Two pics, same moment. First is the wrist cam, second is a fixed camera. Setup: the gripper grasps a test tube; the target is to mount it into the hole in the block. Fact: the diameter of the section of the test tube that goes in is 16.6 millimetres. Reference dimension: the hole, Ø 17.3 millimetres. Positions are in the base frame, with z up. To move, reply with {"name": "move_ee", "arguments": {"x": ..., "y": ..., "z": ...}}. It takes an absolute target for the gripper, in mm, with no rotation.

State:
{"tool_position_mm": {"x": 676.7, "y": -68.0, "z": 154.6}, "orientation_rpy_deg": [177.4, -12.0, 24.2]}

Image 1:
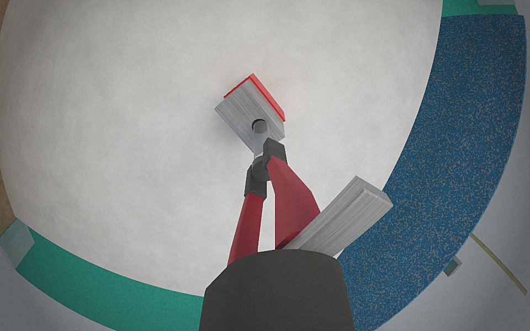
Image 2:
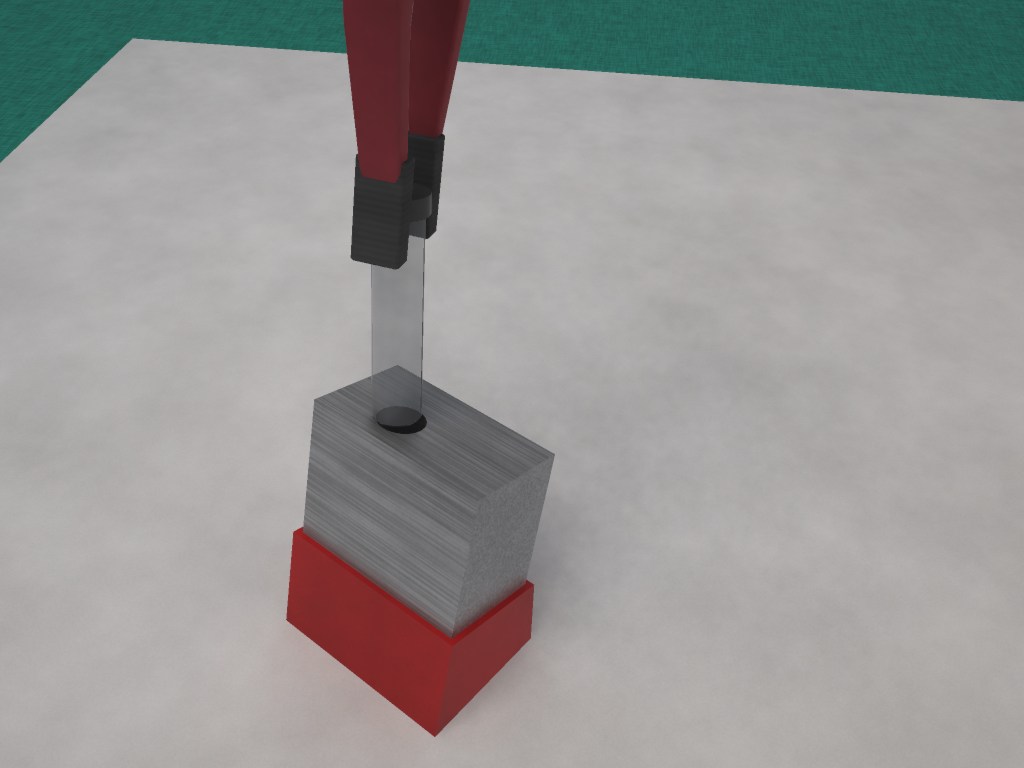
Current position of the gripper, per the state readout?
{"x": 676.7, "y": -68.0, "z": 154.6}
